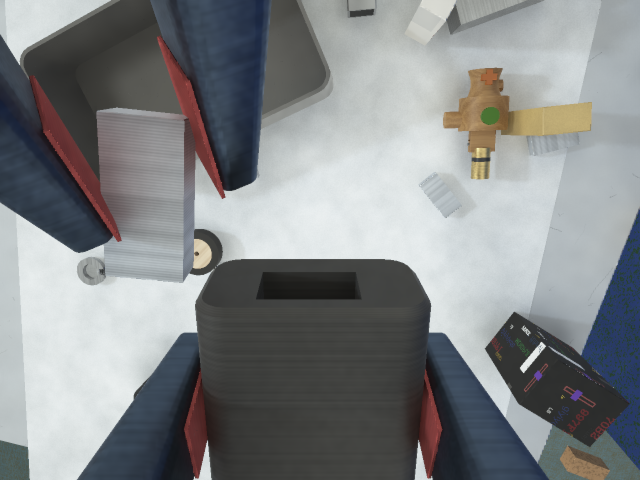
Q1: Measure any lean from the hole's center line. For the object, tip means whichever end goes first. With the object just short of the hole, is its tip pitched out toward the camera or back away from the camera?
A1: Back away from the camera
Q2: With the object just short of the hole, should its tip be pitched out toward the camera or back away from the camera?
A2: Out toward the camera
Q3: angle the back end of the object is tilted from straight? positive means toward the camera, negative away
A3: +2°
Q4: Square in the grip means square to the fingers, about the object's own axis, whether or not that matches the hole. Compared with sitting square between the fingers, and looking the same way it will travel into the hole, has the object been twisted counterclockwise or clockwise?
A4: clockwise
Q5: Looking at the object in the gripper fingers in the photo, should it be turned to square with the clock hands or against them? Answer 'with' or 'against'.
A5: against
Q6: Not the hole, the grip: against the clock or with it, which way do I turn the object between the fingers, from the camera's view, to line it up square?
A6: against
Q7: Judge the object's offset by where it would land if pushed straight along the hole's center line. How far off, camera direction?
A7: 11.1 mm too far from the camera.
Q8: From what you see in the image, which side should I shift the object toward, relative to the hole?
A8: The right
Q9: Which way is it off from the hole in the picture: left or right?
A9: Left
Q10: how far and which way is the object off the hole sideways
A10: 31.7 mm left
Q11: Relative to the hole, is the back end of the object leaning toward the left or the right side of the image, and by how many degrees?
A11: Toward the right side, 6 degrees
